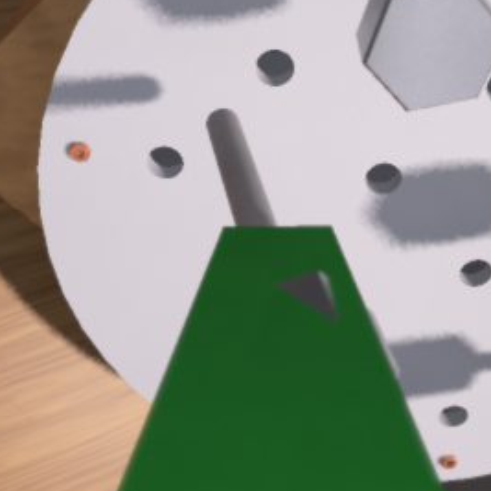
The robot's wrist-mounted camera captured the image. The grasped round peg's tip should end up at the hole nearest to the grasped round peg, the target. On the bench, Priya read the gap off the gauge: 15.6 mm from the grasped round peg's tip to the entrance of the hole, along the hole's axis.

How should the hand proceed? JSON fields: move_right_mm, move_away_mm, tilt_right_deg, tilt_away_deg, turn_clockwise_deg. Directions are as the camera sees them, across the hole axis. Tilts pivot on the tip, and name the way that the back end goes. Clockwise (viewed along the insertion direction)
{"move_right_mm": 8.6, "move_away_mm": -3.7, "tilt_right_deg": -11, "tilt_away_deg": 1, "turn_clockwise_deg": 0}
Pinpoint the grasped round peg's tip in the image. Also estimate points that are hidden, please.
(222, 123)
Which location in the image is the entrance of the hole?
(274, 68)
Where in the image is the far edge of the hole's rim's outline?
(273, 86)
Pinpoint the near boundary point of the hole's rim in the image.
(275, 49)
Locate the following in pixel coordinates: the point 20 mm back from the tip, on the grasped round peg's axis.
(242, 183)
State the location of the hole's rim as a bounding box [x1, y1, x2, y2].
[255, 49, 294, 86]
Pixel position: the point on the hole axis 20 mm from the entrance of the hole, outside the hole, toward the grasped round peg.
(275, 118)
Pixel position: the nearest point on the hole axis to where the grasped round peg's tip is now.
(275, 106)
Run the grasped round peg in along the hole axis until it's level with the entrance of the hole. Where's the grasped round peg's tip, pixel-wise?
(226, 84)
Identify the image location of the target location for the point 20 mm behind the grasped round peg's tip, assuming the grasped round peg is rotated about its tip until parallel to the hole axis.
(216, 184)
